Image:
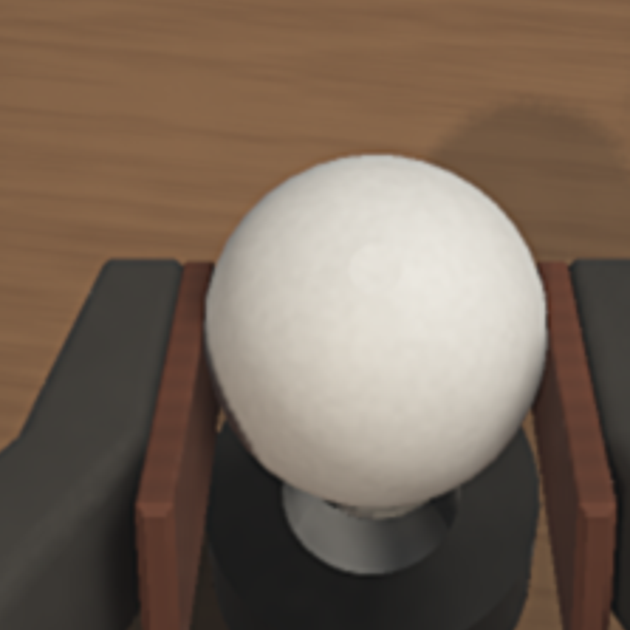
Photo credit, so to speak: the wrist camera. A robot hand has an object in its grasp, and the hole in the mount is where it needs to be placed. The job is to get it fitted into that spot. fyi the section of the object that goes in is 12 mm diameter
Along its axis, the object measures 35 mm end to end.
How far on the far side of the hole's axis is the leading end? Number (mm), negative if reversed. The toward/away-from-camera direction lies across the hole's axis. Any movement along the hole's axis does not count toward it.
-0.1

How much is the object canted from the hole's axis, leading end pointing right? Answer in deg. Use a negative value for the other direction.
0

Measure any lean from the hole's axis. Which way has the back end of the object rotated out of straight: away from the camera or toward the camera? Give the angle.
Toward the camera, 14°

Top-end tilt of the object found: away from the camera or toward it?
The top end is tilted 14° toward the camera.

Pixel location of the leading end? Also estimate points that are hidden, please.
(375, 437)

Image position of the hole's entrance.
(371, 487)

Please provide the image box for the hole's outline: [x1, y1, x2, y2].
[283, 406, 460, 573]

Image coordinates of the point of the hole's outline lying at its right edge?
(460, 487)

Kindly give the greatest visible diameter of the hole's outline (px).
177

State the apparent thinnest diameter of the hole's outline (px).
166

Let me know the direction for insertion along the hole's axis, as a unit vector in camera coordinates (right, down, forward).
[0.00, 0.70, 0.72]

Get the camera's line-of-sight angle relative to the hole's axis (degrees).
27

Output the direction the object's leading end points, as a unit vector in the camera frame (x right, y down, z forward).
[0.00, 0.51, 0.86]

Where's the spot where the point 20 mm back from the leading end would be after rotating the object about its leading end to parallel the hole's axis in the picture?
(375, 281)

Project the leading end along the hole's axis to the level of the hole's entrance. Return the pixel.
(375, 488)

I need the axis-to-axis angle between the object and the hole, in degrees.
14
